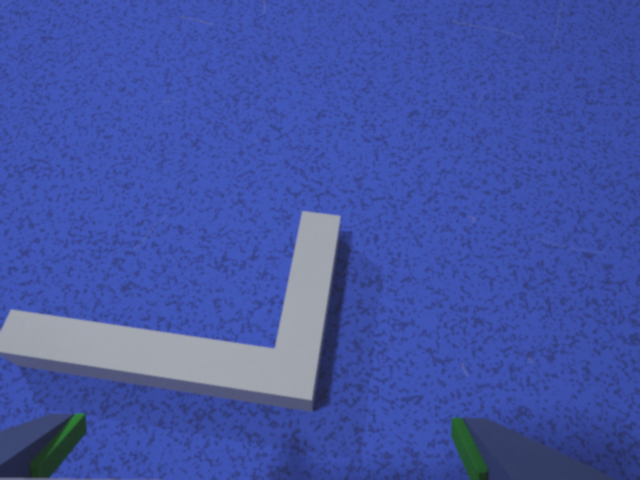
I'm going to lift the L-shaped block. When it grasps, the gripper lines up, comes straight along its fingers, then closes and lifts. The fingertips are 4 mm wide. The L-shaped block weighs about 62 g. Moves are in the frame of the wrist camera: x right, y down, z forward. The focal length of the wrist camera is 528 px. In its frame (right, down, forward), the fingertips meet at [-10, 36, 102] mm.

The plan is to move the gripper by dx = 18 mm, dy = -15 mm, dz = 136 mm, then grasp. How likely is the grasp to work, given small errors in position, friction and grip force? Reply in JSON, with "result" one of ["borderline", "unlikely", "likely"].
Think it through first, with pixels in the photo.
Open fingertips: [259, 283] and [414, 285]
Their height above the table: 6 mm
Way in: clear.
The fingers overlap it by 21 mm from their tips.
Width at the pads: 20 mm
Once gripped, the pads press on it head-on.
Weight: about 62 g
Center of mass: [214, 334]
The pads can hold that.
Answer: {"result": "likely"}

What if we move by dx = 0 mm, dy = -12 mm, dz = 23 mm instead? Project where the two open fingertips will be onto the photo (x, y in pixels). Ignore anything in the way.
[129, 338] and [426, 341]

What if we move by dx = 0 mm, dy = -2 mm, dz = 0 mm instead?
[87, 410] and [450, 414]

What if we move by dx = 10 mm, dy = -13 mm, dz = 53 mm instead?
[202, 315] and [441, 318]

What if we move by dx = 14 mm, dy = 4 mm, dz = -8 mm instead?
[148, 458] and [542, 462]

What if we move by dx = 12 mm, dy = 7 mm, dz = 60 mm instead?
[211, 376] and [440, 378]

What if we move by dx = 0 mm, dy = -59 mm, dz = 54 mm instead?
[168, 161] and [405, 162]
